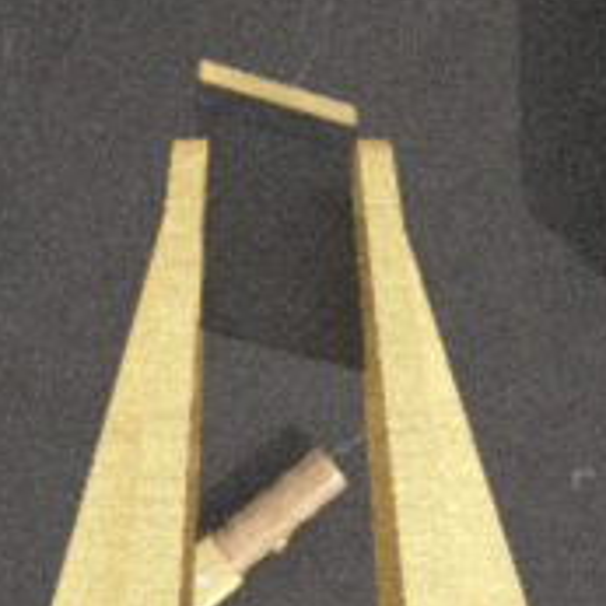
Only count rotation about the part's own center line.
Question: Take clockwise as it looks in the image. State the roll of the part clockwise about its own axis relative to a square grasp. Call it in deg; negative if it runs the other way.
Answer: 22

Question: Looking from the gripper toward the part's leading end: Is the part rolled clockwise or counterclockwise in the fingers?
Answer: Clockwise

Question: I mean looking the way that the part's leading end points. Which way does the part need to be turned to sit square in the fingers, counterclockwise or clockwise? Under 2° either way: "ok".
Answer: Counterclockwise

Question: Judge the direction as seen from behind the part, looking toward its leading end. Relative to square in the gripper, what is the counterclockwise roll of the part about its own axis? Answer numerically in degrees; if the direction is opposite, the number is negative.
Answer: -22
